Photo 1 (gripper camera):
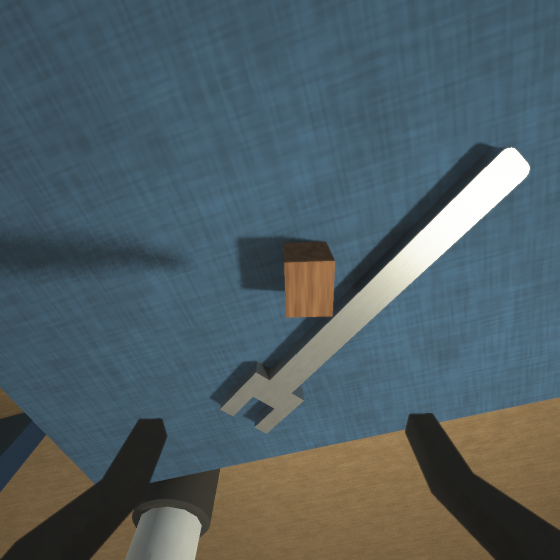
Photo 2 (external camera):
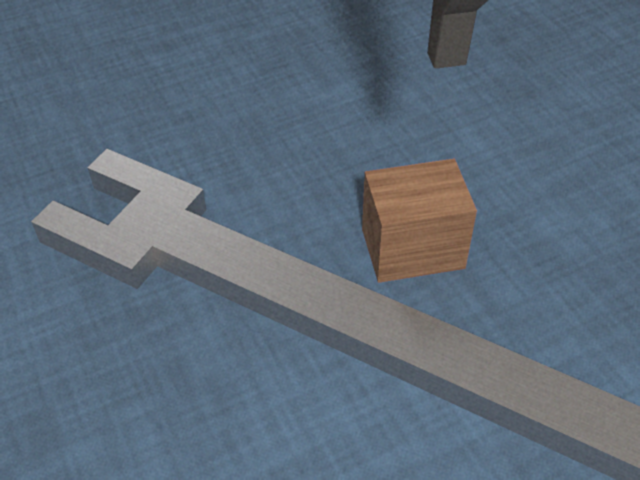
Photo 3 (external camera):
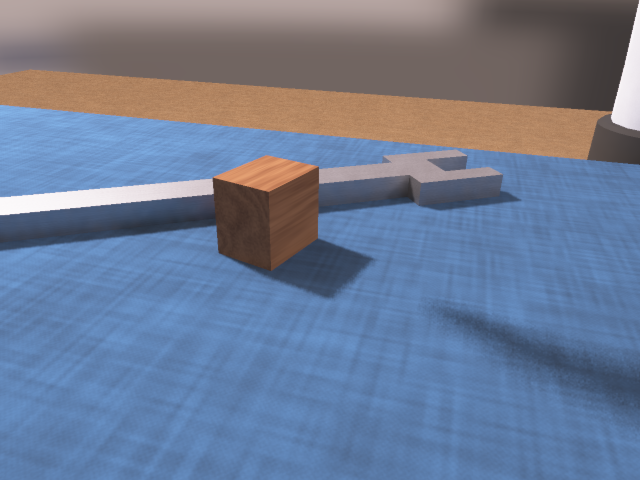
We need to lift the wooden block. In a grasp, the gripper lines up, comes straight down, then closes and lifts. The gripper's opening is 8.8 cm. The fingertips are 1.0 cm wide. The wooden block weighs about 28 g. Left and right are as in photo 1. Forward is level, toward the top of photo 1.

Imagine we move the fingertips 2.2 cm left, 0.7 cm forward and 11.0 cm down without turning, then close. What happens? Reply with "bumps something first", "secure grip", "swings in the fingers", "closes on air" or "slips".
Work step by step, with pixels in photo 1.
Open fingertips: [187, 281] and [313, 278]
Their height above the table: 2.0 cm
Way in: a finger hits the wooden block at [318, 282].
Answer: bumps something first
